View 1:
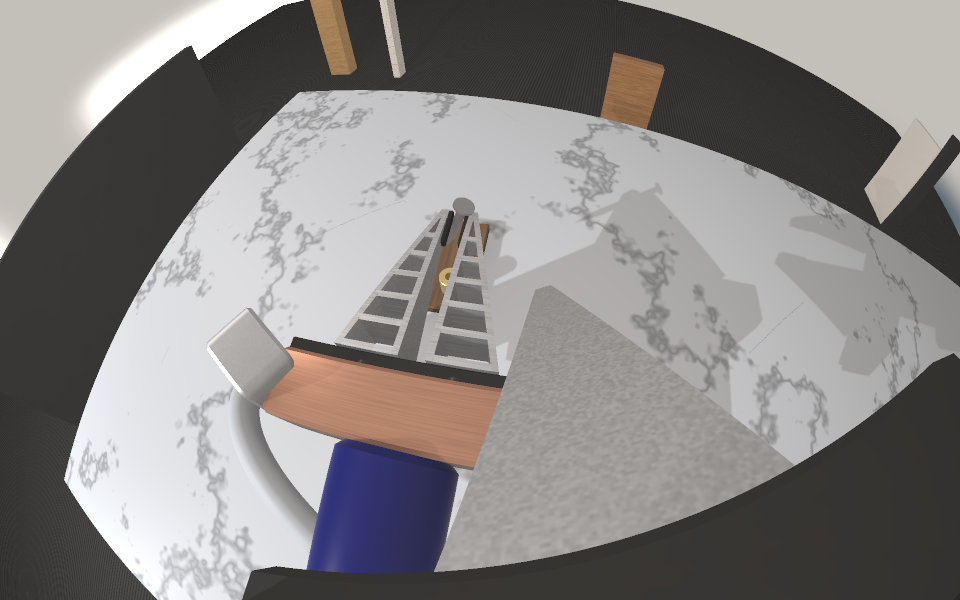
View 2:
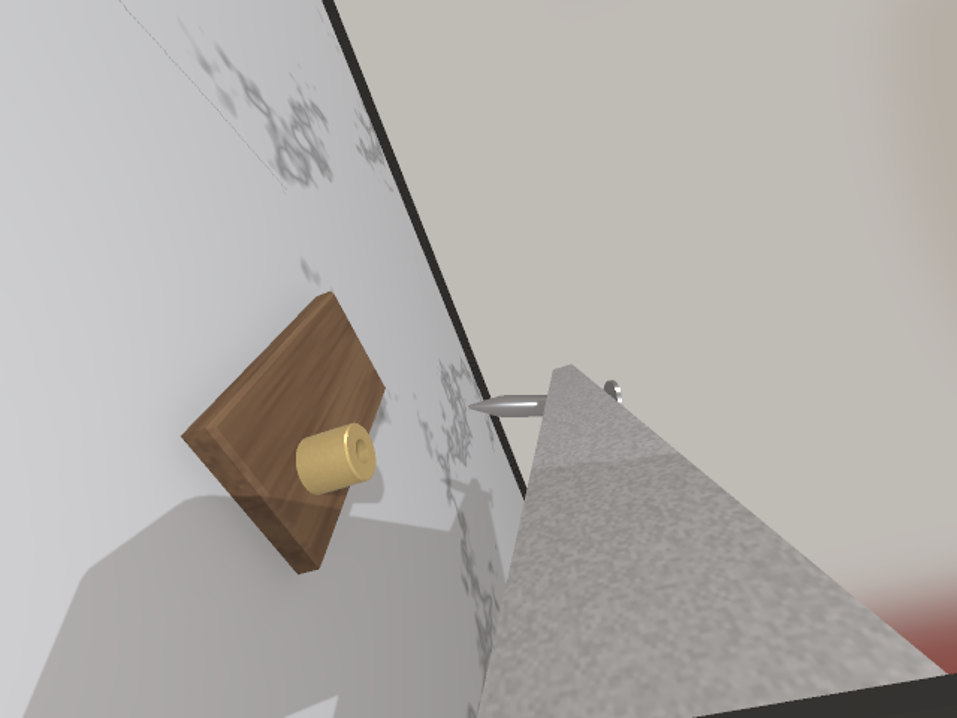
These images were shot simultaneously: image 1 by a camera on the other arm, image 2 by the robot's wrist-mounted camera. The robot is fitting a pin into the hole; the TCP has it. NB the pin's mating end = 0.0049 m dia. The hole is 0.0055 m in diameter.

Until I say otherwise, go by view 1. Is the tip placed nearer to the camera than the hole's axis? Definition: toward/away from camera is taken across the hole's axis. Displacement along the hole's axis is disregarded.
no
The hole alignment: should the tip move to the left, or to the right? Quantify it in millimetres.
1.9 mm left
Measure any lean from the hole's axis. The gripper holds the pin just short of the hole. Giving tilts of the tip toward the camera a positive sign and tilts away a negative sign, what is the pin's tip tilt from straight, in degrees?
-6°
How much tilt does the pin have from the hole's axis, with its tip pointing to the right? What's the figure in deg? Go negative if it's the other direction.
-20
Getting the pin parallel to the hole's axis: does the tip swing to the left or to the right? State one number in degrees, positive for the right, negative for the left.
20
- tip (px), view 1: x=447, y=244
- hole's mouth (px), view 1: x=449, y=276
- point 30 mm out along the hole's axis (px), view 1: x=443, y=245
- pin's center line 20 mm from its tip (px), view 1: x=457, y=221
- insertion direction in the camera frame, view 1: [0.03, 0.49, 0.87]
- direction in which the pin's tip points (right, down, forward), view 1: [-0.32, 0.44, 0.84]
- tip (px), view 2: x=468, y=406
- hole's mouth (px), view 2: x=362, y=451
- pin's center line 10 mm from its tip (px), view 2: x=513, y=406
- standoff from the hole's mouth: 24.9 mm
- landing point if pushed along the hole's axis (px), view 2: x=367, y=438
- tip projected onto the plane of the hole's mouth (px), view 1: x=451, y=269
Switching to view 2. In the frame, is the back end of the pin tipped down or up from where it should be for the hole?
down
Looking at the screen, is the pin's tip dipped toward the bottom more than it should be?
No
